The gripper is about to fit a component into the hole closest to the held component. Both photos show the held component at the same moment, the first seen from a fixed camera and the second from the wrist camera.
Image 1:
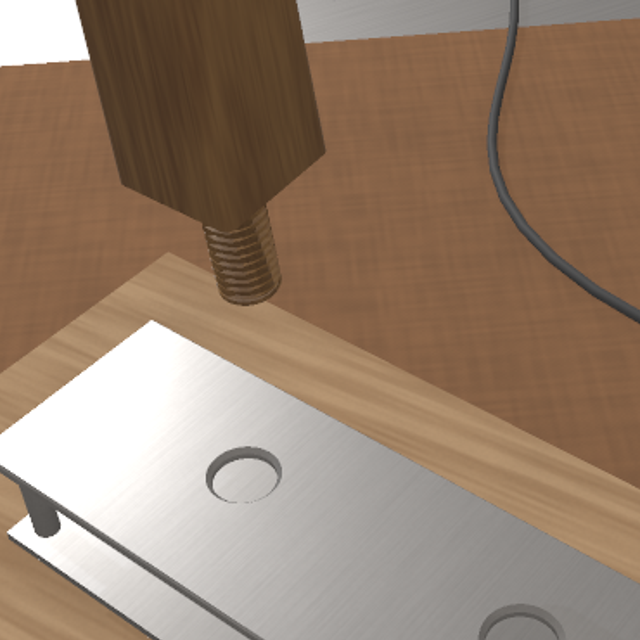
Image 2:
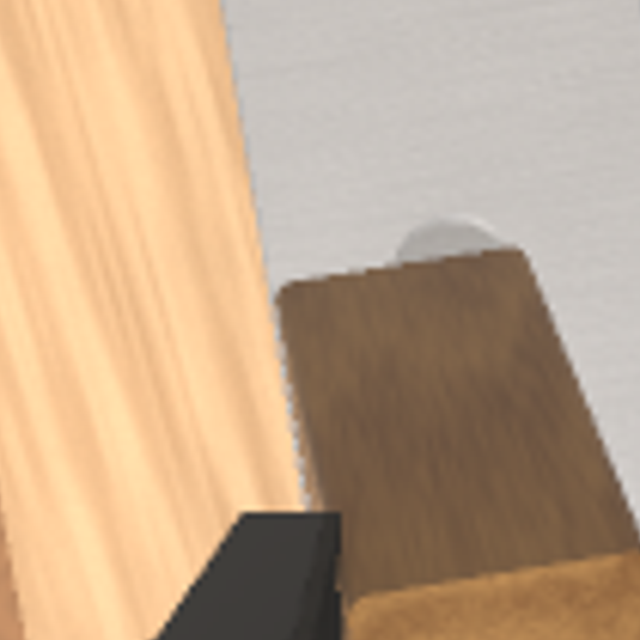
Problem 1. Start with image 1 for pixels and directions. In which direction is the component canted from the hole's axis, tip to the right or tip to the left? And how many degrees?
Right, 4°

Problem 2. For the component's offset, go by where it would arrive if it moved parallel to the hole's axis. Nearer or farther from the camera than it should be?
farther

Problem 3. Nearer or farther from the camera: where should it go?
nearer

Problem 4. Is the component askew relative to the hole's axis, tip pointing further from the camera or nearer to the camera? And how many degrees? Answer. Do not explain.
Further, 3°
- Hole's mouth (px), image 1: (243,474)
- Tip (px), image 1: (249,284)
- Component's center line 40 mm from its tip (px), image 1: (198,56)
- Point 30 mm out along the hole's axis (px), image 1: (222,345)
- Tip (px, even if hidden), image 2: (401,333)
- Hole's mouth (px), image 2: (454,275)
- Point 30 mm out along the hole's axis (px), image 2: (455,334)
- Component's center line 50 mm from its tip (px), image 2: (444,472)
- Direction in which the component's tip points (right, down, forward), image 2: [-0.10, -0.21, 0.97]
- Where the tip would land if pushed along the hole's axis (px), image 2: (408,253)
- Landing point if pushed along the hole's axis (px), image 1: (274,466)
